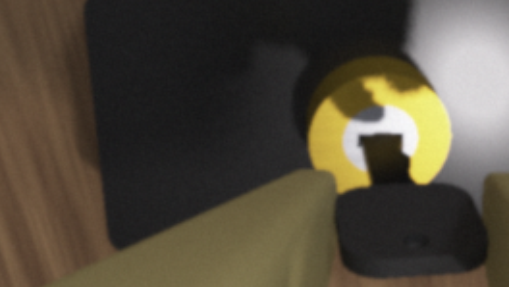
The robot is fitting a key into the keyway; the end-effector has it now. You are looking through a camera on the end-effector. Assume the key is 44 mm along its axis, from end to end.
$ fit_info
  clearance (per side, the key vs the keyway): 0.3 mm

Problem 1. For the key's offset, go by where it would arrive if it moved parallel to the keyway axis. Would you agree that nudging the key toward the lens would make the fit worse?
Yes
